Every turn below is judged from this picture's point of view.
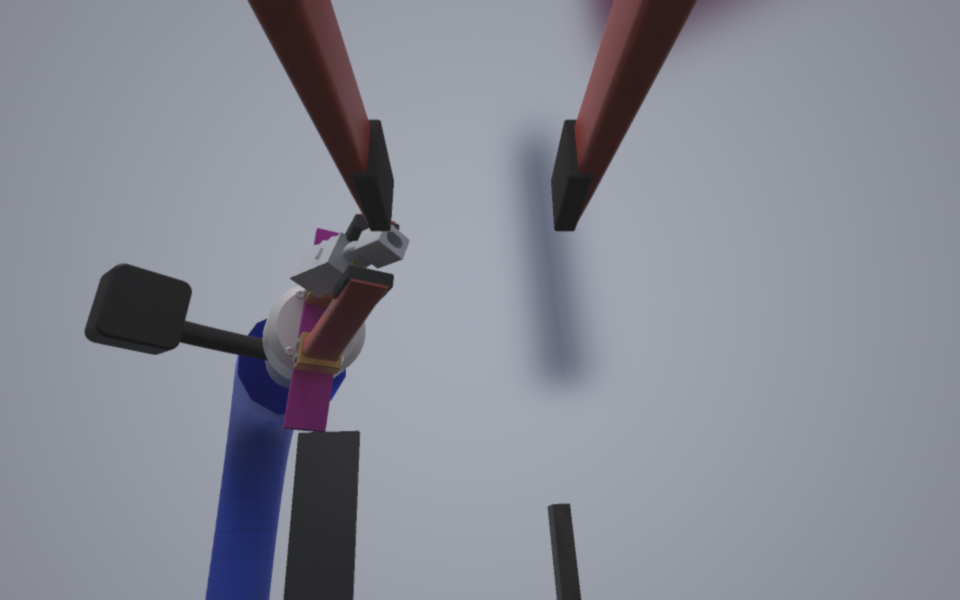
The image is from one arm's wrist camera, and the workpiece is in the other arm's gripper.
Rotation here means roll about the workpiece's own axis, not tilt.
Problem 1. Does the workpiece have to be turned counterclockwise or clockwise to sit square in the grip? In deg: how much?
Counterclockwise, 16°

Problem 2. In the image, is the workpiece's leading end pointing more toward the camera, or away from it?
Toward
